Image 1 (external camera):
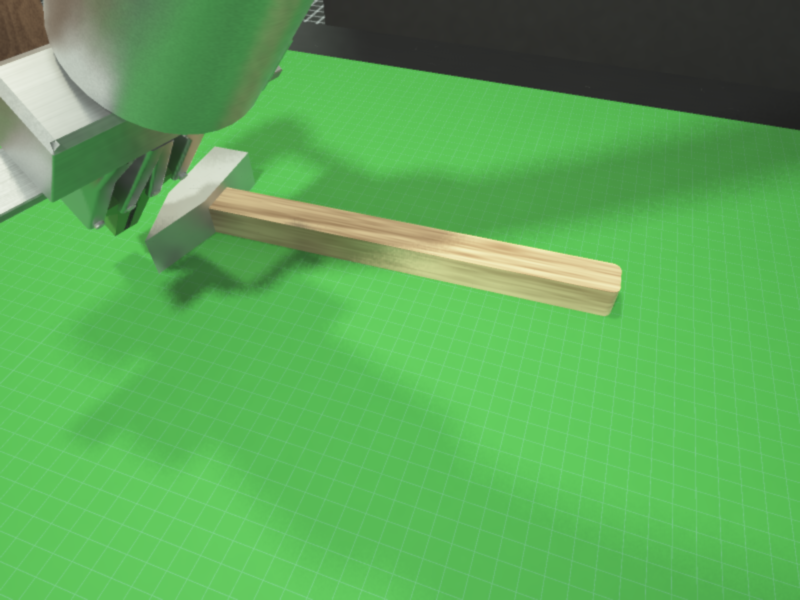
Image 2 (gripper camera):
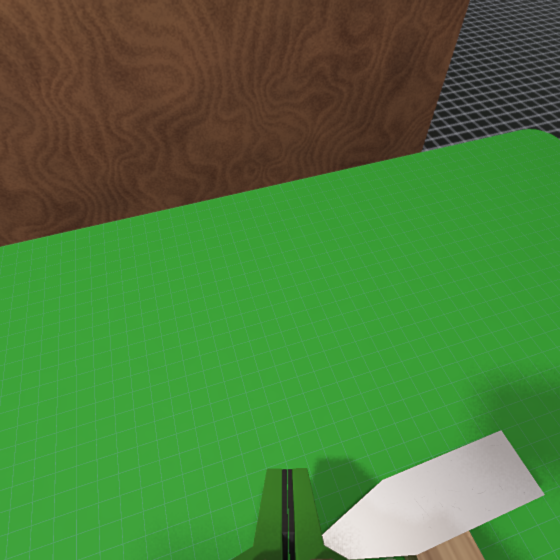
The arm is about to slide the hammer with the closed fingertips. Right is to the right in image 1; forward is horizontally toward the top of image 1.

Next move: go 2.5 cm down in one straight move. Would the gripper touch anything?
Yes
